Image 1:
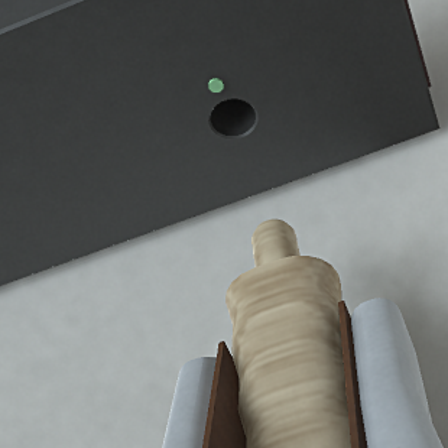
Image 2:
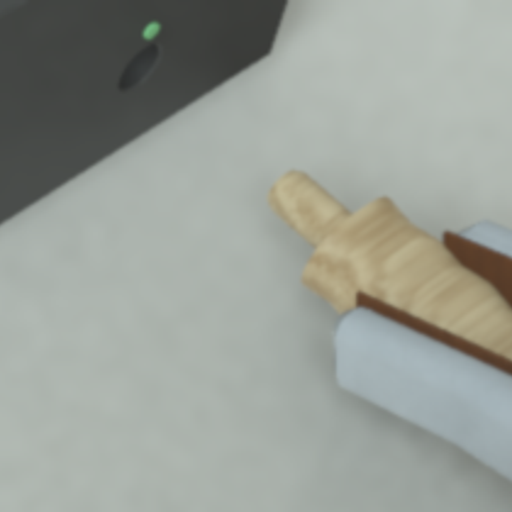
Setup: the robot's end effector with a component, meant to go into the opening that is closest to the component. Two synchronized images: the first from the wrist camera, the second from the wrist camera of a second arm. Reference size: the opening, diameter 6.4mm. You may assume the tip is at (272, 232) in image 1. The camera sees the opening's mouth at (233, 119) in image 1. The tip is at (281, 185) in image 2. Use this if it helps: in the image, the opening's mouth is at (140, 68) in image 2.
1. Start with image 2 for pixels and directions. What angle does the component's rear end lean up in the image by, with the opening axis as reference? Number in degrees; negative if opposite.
0
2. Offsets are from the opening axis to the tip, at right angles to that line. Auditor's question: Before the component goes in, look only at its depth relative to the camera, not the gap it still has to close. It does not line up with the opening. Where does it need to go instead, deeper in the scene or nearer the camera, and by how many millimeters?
Nearer the camera, 3 mm
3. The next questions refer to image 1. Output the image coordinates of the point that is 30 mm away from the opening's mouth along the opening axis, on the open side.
(257, 274)
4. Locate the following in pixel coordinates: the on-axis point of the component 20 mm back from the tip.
(294, 358)
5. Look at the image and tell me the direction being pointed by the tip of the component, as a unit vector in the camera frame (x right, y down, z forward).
[-0.14, -0.73, 0.67]
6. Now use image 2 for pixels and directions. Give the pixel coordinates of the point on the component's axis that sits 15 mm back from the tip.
(375, 267)
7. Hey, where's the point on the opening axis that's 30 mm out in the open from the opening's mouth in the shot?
(322, 226)
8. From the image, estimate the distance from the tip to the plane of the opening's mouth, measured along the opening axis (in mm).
22
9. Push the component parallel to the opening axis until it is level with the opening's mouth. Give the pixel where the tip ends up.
(150, 71)
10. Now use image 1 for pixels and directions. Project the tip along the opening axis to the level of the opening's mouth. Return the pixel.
(253, 124)
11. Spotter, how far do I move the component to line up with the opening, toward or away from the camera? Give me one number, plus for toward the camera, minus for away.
+1 mm
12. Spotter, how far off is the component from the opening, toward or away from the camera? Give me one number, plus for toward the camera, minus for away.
-1 mm
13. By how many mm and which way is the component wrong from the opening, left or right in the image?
3 mm right
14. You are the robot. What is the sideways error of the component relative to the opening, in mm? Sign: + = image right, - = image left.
+3 mm
